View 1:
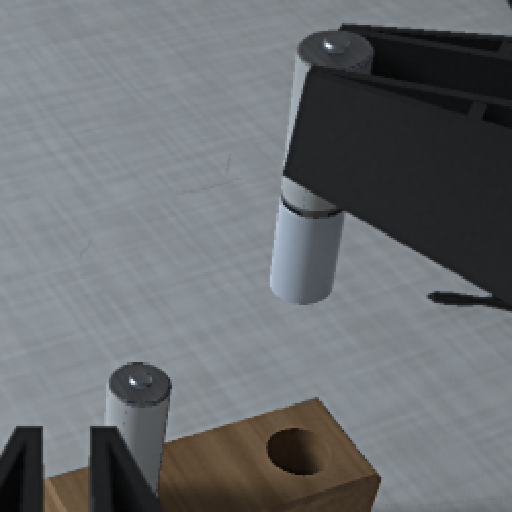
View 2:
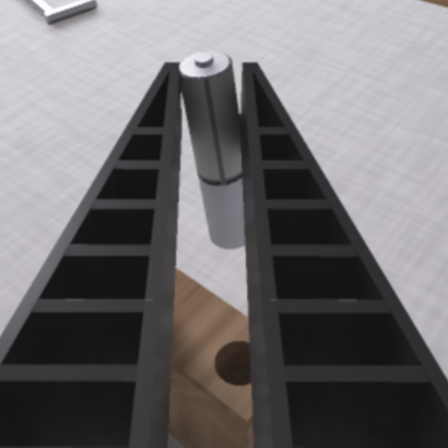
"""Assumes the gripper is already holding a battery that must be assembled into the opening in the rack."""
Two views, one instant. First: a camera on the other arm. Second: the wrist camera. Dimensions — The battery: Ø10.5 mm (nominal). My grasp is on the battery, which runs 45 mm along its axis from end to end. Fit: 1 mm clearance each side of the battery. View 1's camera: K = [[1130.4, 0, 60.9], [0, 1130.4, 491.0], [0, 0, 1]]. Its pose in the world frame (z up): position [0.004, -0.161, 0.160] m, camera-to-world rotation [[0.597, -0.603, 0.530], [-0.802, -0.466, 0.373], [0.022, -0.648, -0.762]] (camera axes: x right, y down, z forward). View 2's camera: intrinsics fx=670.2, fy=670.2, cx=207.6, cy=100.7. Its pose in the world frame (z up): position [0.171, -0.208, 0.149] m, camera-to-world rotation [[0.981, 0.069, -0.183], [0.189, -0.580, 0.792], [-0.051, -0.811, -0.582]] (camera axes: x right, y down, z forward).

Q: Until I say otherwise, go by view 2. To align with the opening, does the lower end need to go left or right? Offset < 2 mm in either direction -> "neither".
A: neither
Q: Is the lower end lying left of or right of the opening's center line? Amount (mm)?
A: 0.3 mm left
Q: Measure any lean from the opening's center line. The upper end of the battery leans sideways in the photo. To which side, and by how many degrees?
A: Left, 5°
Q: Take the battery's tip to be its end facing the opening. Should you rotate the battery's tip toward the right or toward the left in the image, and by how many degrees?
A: Toward the left, 5°
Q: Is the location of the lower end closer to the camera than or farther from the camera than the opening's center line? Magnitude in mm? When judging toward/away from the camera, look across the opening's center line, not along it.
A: 6.9 mm farther
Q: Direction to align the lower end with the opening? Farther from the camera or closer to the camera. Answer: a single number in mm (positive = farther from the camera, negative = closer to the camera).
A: -6.9
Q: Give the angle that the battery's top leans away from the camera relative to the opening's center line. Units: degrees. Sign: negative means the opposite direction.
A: 3
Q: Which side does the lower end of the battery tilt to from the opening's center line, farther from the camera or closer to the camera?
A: Closer
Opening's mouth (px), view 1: (298, 451)
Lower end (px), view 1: (301, 284)
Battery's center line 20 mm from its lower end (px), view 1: (315, 189)
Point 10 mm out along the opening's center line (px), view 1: (308, 415)
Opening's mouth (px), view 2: (239, 362)
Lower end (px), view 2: (232, 233)
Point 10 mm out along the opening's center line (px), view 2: (238, 338)
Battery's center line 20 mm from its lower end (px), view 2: (221, 163)
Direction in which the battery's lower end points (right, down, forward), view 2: [0.14, 0.83, 0.54]
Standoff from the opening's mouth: 38.8 mm
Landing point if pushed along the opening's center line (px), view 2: (237, 338)
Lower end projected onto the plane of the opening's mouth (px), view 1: (264, 440)
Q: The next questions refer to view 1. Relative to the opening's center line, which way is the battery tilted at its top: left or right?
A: Left
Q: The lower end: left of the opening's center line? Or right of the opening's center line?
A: Left
